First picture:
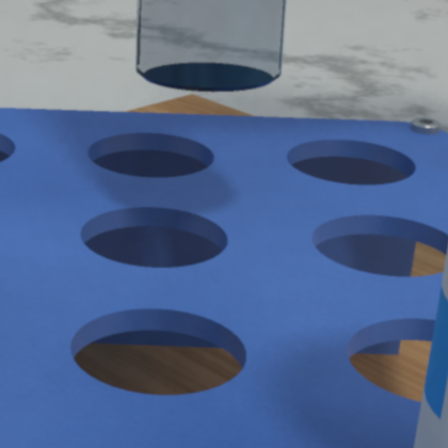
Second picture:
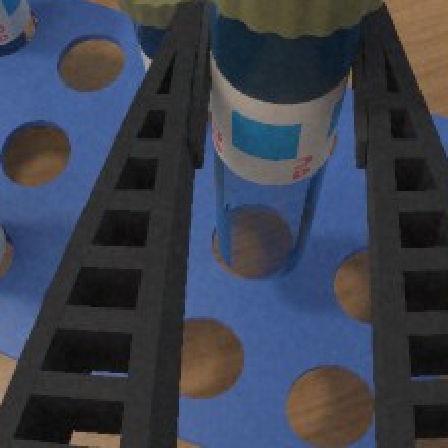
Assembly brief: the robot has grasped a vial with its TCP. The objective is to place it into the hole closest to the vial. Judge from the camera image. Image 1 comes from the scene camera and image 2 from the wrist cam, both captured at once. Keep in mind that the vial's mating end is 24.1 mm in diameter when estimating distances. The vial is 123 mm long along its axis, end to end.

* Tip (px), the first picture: (207, 76)
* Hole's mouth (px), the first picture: (153, 235)
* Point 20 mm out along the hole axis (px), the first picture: (160, 124)
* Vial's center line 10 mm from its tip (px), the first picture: (210, 15)
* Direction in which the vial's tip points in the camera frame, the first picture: [-0.01, 0.92, 0.38]
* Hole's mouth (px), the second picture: (252, 240)
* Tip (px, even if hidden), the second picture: (261, 239)
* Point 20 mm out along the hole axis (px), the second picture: (249, 215)
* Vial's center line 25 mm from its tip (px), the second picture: (265, 202)
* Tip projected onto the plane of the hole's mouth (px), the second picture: (265, 271)
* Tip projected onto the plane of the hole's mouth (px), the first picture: (197, 220)
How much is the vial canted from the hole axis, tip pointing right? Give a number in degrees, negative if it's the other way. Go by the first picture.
1
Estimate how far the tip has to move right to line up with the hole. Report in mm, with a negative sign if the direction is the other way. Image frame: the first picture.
-7.3
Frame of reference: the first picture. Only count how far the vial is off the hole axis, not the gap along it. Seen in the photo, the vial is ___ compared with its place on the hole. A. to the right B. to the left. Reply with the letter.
A
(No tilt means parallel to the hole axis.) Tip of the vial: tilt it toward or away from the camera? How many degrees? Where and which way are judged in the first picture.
Away, 4°
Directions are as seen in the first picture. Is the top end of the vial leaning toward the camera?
No
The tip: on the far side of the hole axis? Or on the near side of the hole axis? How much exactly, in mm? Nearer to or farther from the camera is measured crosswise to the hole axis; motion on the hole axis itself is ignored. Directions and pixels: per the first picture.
7.6 mm to the far side
